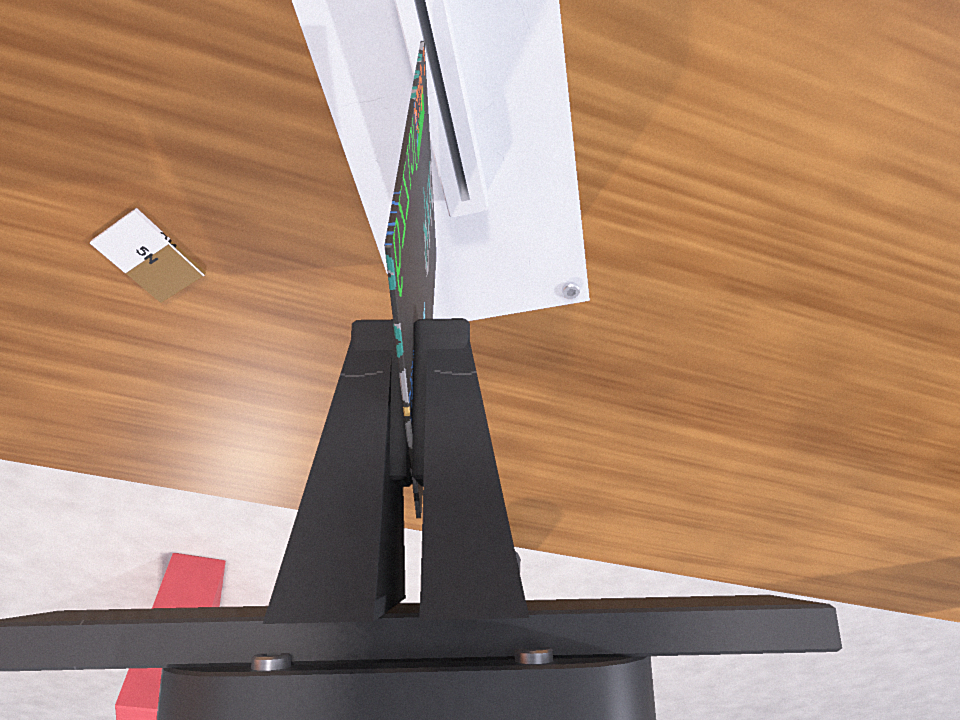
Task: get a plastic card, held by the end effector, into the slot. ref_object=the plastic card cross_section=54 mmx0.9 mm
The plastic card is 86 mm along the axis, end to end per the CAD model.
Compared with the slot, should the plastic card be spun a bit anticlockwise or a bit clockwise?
anticlockwise
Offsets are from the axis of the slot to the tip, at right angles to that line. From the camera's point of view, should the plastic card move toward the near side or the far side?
Toward the near side.
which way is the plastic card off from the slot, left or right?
left
